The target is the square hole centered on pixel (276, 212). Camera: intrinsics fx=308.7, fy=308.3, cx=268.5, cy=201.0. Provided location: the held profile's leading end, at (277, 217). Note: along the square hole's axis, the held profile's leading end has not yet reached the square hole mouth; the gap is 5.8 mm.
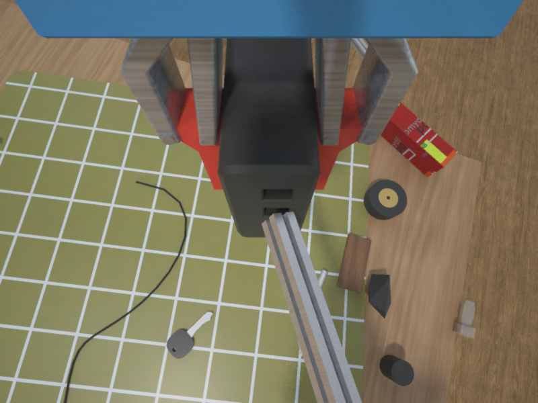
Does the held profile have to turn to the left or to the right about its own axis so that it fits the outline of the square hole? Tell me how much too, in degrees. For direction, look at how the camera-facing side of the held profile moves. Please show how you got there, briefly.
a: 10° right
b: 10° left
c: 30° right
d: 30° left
Across its tip, its midline runs from (267, 218) to (287, 216)
Matched to the square hole, that would run from (265, 221) to (288, 214)
So it's rolled about 30° to the right
Answer: d
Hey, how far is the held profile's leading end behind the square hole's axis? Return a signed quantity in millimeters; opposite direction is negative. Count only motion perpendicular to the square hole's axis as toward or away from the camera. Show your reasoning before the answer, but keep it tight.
Tip at (277, 217), square hole at (276, 212)
Gap along the axis ≈ 5.8 mm
Pushed straight in, it lands at (277, 204)
Its miss has a component of 8.1 px toward the viewer
Scale that way ≈ 0.8 px/mm
Offset = 8.1 / 0.8 = 10.1 mm
Answer: -10.1
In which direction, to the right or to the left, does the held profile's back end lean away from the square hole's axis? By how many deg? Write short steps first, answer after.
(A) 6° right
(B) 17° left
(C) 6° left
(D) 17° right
Tip at (277, 217)
50 mm back along its center line: (320, 346)
If it were straight, that would be at (278, 353)
The difference has a component of 41.9 px to the right
At about 2.85 px/mm, that's 41.9 / 2.85 = 14.7 mm
Its back end leans asin(14.7 / 50) = 17° that way, so its tip points to the left
Answer: D
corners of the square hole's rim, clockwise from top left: (263, 208), (289, 208), (288, 216), (264, 216)
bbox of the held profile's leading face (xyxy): [261, 211, 293, 223]
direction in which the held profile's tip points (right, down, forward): [-0.29, -0.89, 0.36]
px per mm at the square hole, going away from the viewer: 0.7
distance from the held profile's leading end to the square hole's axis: 10.1 mm
